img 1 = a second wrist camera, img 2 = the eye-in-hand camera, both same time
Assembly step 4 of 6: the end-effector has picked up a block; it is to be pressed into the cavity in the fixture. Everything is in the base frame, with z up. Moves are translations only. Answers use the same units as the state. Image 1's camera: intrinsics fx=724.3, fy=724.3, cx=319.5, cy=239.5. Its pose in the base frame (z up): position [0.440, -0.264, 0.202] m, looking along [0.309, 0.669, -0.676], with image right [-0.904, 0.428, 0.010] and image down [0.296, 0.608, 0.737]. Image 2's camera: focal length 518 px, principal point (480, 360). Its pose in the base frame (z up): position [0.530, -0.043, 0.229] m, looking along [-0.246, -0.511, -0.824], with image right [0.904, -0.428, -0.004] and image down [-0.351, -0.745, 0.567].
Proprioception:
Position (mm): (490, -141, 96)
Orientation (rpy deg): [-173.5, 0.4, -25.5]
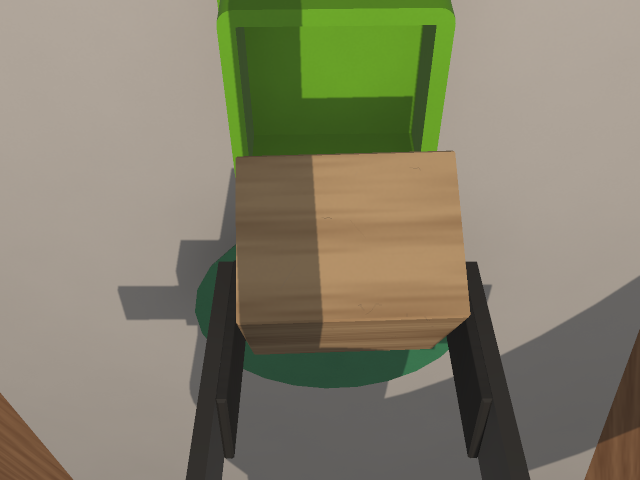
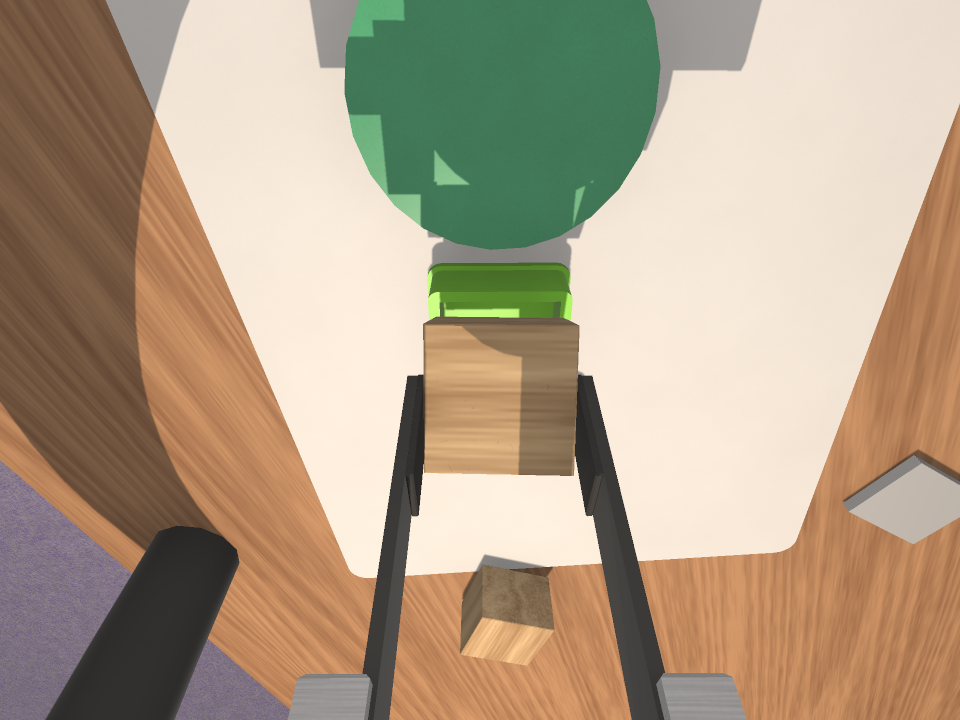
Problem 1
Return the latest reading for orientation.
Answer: [-173.5, 0.4, -25.5]
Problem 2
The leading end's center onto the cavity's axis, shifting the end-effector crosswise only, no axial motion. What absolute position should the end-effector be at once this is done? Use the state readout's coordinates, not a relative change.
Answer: (489, -146, 96)
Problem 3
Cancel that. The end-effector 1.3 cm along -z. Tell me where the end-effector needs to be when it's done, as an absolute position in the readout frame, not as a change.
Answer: (490, -141, 83)
